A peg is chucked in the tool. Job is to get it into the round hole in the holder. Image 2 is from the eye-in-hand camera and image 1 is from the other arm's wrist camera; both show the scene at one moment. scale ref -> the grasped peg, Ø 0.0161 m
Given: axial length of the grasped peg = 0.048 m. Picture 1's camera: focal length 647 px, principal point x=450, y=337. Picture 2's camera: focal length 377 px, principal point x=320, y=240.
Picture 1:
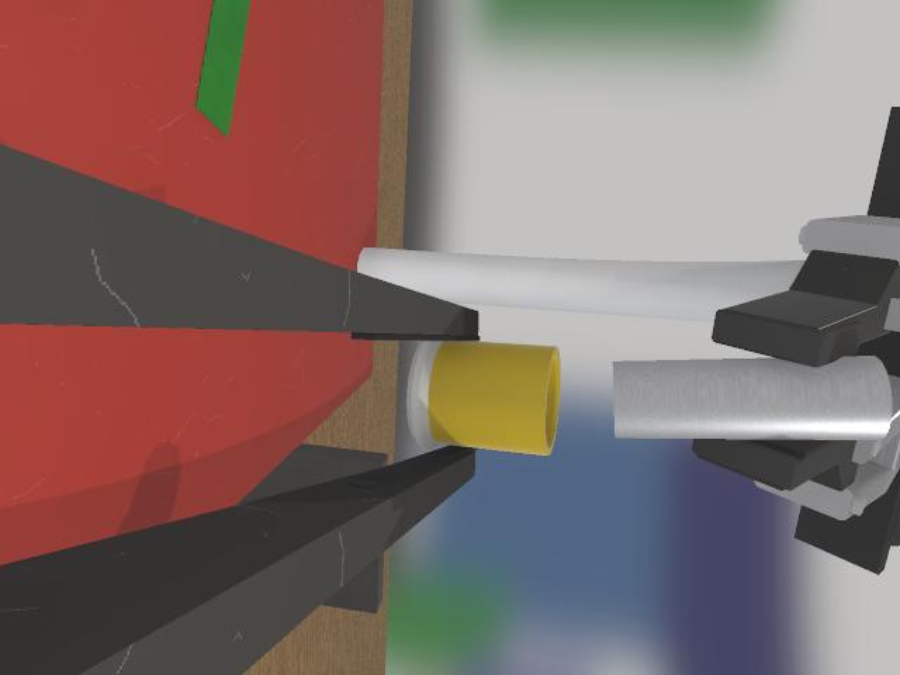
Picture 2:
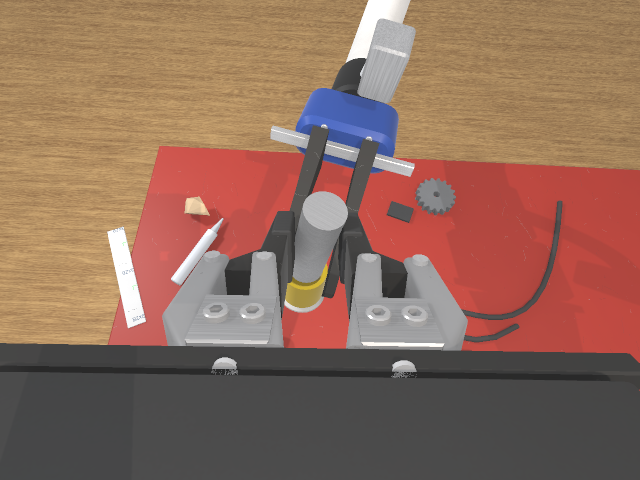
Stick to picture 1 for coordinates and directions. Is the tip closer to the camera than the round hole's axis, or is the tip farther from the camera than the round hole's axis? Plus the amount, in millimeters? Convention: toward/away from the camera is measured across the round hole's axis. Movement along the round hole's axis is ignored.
4.8 mm farther
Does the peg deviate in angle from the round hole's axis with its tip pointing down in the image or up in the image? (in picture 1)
down
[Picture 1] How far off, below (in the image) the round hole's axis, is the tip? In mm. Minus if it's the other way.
-1.4
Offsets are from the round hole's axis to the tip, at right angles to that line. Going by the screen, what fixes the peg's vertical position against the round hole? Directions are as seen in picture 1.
Bring it lower
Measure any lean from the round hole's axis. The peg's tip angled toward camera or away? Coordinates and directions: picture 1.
toward
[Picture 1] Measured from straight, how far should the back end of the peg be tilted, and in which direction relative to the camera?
2°, toward the camera
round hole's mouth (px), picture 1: x=553, y=400
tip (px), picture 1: x=613, y=399
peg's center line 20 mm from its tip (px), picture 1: x=715, y=398
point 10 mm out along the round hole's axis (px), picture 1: x=602, y=405
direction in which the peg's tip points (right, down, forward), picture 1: [-0.97, 0.03, 0.25]
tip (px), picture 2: x=305, y=266
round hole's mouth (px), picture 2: x=304, y=268
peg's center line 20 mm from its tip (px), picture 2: x=312, y=246
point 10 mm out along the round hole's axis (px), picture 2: x=306, y=259
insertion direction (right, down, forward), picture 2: [-0.10, 0.52, 0.85]
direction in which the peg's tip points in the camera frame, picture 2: [-0.18, 0.47, 0.87]
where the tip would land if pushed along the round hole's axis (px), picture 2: x=304, y=277
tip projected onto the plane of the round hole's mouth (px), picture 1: x=556, y=394
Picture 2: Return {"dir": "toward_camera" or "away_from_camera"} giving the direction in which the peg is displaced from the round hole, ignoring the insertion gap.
{"dir": "toward_camera"}
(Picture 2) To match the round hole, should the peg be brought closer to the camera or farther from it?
Farther
